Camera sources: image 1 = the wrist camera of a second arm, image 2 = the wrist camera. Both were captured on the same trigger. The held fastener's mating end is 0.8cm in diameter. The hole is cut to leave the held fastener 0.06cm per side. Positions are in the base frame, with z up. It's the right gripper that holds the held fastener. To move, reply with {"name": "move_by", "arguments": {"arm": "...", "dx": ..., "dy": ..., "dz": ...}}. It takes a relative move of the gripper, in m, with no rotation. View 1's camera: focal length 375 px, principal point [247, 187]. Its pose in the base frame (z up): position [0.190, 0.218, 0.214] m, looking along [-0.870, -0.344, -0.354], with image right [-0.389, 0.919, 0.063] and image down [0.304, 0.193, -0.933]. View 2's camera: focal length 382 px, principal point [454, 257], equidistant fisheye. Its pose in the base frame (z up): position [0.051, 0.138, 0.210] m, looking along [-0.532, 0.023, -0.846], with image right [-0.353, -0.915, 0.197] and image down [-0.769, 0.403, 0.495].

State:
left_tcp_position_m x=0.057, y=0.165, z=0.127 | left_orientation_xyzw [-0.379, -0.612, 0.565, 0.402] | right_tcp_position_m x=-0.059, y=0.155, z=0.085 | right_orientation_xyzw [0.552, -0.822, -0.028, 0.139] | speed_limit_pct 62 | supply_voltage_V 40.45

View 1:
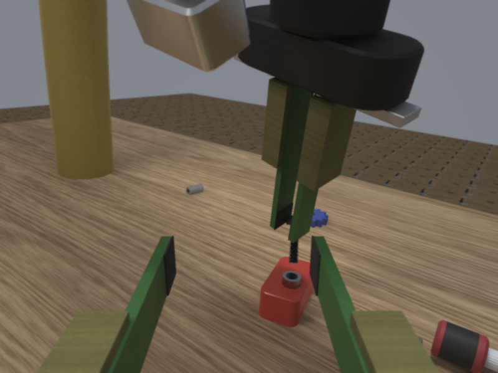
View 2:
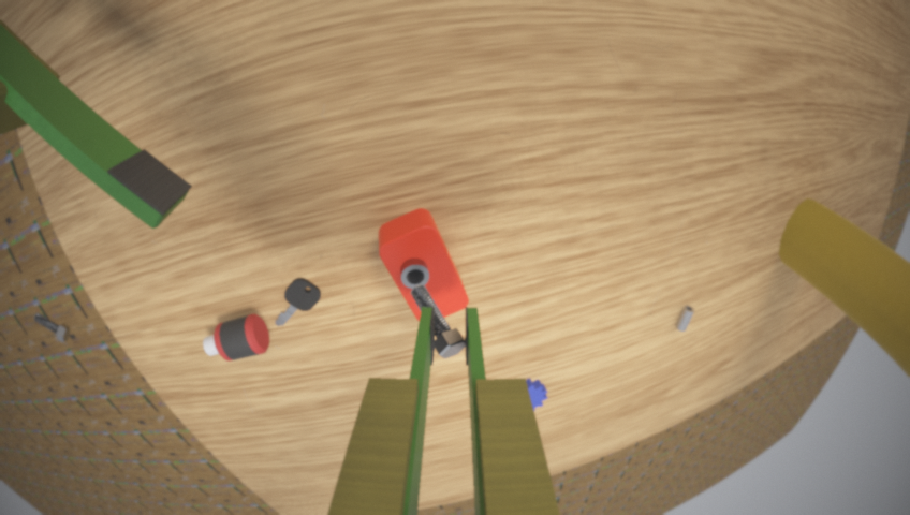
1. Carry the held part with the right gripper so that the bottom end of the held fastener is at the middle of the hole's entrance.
{"name": "move_by", "arguments": {"arm": "right", "dx": 0.000, "dy": 0.000, "dz": -0.012}}

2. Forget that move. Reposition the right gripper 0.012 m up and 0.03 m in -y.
{"name": "move_by", "arguments": {"arm": "right", "dx": 0.000, "dy": -0.030, "dz": 0.012}}
